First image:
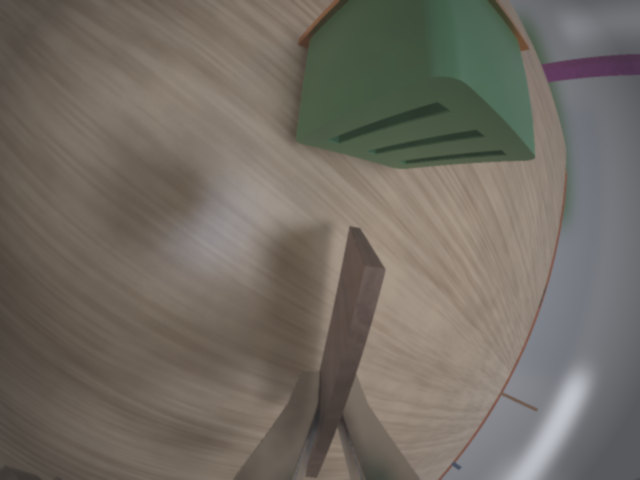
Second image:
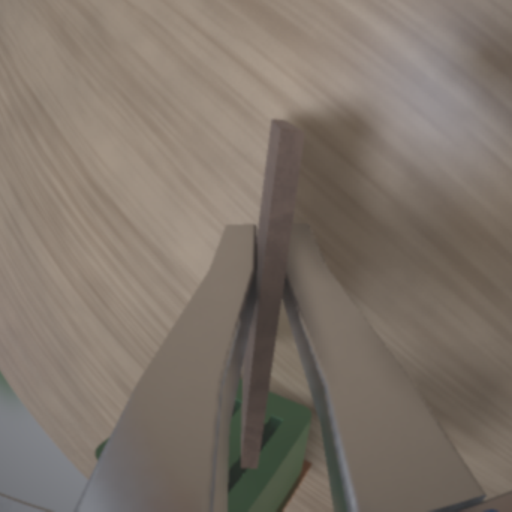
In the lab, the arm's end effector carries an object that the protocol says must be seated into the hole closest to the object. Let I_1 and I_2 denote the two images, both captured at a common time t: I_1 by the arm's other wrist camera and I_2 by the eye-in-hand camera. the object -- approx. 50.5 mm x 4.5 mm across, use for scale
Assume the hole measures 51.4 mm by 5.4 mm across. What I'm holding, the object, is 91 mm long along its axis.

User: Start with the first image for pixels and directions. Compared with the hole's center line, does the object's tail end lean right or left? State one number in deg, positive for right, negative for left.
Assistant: -5.0

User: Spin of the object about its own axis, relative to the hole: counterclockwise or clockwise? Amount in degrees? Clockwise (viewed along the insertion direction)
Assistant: Counterclockwise, 30.4 deg

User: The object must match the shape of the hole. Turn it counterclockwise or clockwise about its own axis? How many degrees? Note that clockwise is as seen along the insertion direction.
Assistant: Clockwise, 30.4 deg

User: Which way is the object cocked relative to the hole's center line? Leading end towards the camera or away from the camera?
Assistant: Towards

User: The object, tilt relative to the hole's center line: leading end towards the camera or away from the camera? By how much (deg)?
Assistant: Towards, 6.7 deg
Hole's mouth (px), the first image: x=375, y=127
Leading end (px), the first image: x=362, y=240
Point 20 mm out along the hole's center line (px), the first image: x=371, y=189
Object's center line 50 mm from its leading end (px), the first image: x=331, y=371
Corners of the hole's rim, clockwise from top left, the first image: x=326, y=140, x=437, y=102, x=449, y=111, x=338, y=143
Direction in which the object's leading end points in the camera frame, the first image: [0.16, -0.96, -0.22]
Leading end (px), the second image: x=248, y=409
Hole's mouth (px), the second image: x=245, y=459
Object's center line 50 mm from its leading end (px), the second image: x=264, y=276
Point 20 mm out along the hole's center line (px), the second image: x=245, y=433
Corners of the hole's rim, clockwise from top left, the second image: x=271, y=415, x=282, y=420, x=214, y=510, x=201, y=502
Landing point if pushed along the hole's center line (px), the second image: x=248, y=461
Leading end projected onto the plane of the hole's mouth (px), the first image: x=372, y=126

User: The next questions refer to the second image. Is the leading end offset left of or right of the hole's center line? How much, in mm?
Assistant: Right, 1.2 mm

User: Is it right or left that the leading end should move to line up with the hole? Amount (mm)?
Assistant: Left, 1.2 mm
